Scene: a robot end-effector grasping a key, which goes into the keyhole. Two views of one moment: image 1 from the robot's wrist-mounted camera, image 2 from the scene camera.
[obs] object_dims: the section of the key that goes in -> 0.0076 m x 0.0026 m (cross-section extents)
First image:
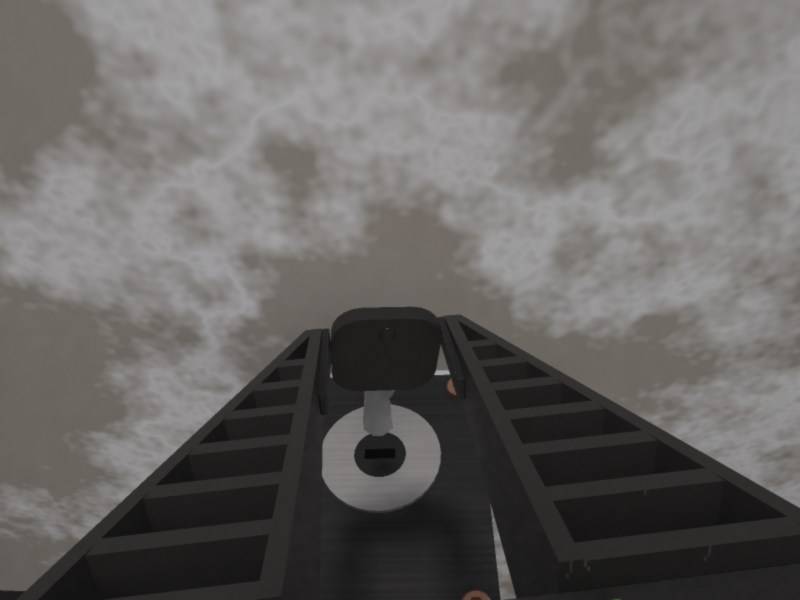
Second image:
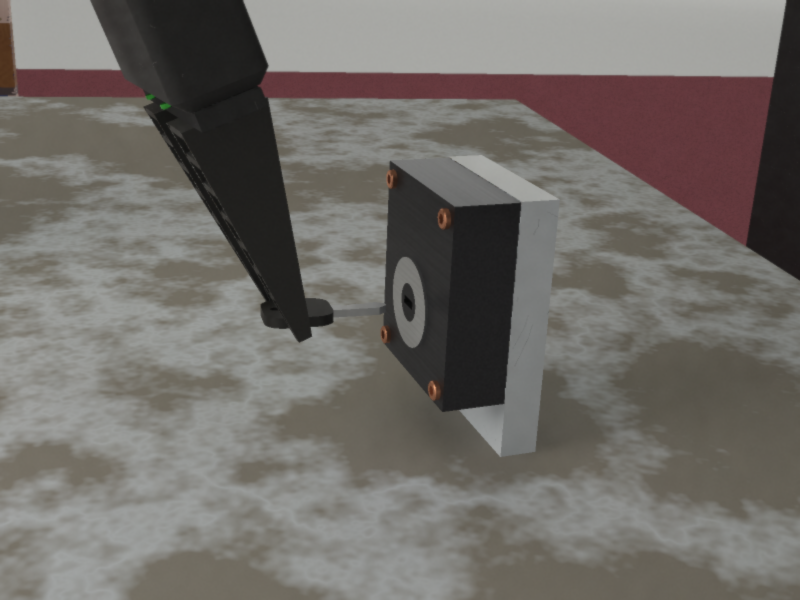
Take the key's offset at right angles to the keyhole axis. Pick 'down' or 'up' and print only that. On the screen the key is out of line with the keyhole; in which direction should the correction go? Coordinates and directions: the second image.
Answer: up

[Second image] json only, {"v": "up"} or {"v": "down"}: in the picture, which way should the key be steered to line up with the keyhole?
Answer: {"v": "up"}

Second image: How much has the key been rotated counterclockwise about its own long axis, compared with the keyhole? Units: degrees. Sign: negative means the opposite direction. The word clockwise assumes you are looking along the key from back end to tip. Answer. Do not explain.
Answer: 6

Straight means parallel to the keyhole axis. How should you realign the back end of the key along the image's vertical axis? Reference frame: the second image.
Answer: Tilt it down

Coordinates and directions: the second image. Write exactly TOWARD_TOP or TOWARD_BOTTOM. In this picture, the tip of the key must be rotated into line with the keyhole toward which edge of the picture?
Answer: TOWARD_TOP

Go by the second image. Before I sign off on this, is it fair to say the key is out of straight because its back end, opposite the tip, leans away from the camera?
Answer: Yes

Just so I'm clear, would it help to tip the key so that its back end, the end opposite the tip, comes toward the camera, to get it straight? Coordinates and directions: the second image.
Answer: Yes

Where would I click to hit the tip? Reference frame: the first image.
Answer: [377, 431]

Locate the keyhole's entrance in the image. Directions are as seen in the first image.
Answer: [380, 453]

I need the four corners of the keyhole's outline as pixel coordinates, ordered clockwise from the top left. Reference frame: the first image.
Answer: [364, 449], [395, 448], [395, 458], [364, 459]

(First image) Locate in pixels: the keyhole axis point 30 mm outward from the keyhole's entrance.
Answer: [371, 382]

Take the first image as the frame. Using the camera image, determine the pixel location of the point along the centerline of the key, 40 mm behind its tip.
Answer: [387, 322]

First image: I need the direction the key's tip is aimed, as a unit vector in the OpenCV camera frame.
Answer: [-0.08, 0.72, 0.69]

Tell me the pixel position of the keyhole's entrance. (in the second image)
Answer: [408, 302]

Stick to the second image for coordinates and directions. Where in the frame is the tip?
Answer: [385, 307]

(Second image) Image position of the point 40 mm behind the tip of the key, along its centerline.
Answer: [269, 314]

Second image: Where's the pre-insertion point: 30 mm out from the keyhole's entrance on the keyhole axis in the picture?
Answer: [325, 310]

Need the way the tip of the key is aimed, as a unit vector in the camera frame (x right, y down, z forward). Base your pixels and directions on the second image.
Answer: [0.97, -0.05, 0.23]

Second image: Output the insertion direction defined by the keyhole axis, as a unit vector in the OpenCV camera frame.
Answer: [0.94, -0.08, 0.34]

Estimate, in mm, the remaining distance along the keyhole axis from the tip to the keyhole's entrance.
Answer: 8.5 mm

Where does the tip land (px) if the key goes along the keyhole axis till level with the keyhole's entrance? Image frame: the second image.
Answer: [408, 305]

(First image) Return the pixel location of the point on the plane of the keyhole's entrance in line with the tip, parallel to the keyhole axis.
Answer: [380, 449]

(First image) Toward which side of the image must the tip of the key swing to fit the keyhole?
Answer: Right
